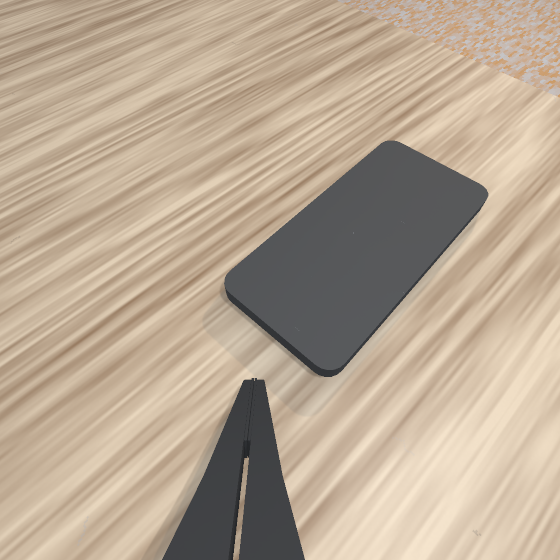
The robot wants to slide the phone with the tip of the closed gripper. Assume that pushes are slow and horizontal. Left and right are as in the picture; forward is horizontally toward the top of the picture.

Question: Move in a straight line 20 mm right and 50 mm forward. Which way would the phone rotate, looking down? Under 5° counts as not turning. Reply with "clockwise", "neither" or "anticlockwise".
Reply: clockwise
